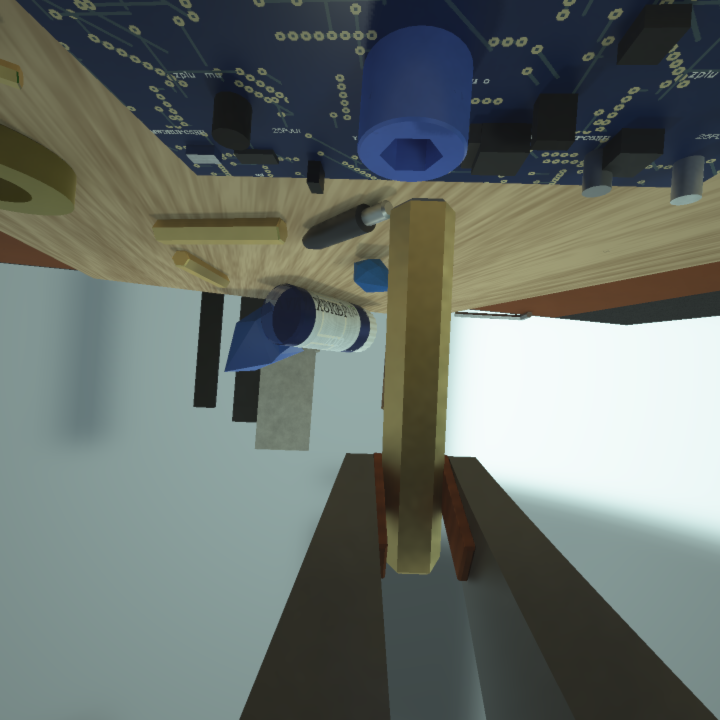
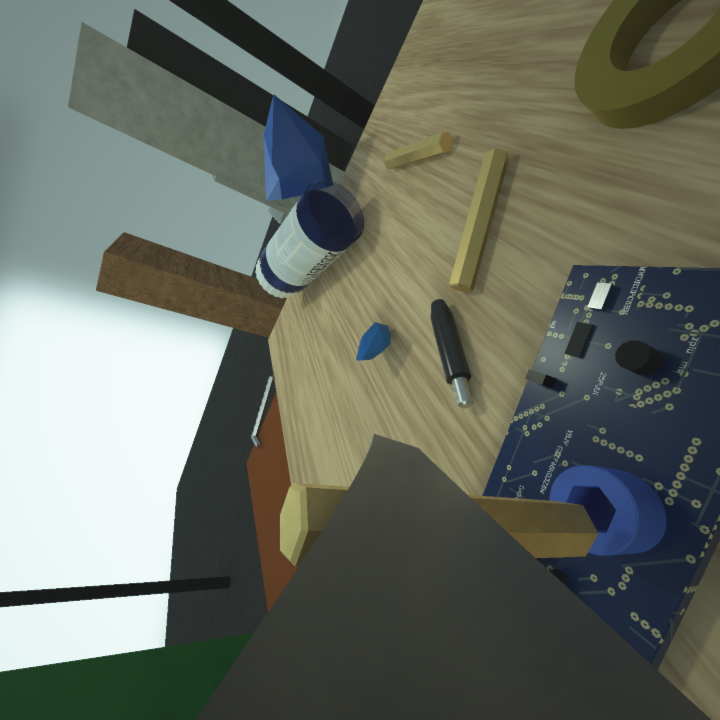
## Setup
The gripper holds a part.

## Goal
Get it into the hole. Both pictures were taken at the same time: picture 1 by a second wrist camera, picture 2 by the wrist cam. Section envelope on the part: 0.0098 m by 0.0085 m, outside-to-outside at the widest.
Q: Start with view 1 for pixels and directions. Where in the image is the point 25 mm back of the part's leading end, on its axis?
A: (416, 372)
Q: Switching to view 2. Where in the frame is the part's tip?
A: (572, 527)
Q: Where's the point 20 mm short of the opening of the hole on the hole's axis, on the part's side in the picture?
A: (530, 505)
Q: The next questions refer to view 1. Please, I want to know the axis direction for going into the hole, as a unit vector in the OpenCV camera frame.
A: [0.07, -1.00, 0.01]
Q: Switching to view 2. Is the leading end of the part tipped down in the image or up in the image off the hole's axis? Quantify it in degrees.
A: Down, 1 deg
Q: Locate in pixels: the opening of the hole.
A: (588, 508)
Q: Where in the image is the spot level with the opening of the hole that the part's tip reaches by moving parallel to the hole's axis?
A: (598, 527)
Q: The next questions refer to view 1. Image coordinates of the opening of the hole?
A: (411, 155)
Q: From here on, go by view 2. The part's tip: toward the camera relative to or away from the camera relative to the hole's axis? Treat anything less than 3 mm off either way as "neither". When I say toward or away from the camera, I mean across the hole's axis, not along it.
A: neither
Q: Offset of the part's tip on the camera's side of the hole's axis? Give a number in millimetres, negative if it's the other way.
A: 1.1
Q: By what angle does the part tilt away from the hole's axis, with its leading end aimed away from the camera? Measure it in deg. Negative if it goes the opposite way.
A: -5
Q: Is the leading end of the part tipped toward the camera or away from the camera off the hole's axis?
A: Toward
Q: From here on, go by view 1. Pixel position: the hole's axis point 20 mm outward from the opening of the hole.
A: (401, 281)
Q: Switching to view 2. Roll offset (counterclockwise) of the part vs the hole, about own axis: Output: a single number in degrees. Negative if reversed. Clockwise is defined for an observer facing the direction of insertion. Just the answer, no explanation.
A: -5
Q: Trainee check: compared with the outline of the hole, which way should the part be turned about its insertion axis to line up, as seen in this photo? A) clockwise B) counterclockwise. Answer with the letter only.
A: B
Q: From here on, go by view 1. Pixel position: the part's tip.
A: (423, 207)
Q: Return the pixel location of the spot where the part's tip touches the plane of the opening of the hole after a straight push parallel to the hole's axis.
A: (427, 145)
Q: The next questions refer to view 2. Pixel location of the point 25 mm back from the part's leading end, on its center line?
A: (473, 525)
